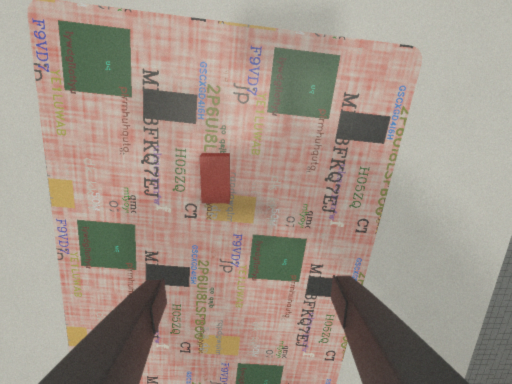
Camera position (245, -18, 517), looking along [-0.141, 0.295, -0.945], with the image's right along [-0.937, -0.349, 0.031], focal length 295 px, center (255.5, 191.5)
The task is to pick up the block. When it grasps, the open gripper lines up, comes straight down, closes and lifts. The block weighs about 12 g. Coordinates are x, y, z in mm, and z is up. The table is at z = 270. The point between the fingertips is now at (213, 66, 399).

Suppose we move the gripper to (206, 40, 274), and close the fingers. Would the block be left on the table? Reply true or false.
true

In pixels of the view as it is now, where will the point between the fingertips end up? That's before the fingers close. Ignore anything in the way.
(266, 174)
